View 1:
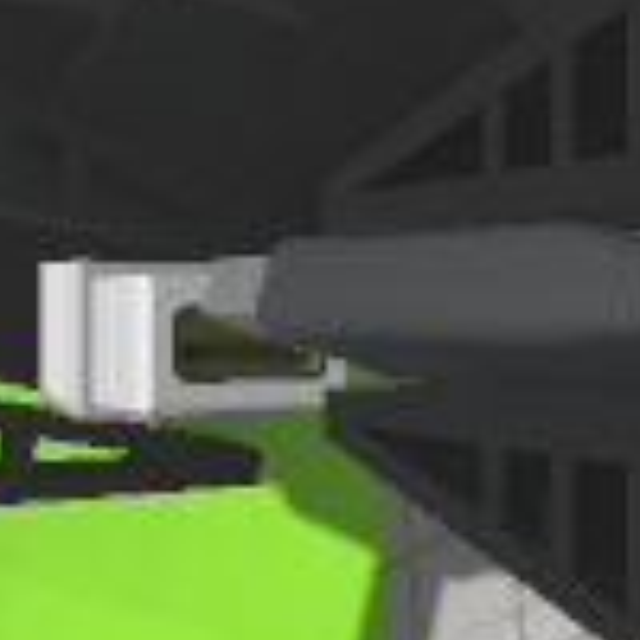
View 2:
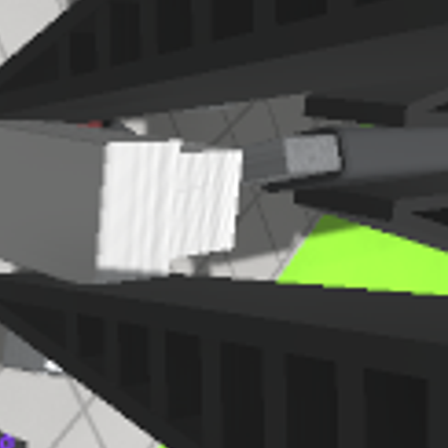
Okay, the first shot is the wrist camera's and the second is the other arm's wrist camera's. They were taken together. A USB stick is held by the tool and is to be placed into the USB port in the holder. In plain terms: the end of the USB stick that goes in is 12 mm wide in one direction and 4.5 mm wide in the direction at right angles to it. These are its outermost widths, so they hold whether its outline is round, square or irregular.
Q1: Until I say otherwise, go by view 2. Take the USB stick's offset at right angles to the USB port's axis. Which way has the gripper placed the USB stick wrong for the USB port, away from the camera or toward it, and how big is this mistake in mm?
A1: Toward the camera, 3.1 mm.
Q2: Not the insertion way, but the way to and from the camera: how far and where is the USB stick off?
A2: 3.1 mm too close to the camera
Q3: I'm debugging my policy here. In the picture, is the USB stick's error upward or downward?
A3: Upward
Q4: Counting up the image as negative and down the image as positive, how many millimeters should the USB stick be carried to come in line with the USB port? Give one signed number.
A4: +2.2 mm
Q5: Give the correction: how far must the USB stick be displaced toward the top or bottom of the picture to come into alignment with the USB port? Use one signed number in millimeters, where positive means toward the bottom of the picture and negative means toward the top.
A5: +2.2 mm
